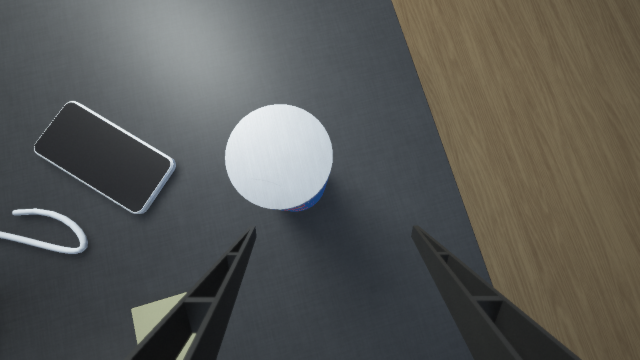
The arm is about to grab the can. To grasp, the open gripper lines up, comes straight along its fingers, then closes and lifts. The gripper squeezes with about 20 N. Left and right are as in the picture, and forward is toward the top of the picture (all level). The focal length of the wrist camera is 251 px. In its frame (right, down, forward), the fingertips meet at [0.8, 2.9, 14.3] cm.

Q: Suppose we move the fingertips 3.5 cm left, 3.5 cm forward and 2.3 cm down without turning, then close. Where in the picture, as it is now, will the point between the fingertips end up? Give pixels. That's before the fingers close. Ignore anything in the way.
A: [280, 176]

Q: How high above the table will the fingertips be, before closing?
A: 10.4 cm

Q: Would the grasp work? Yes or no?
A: Yes
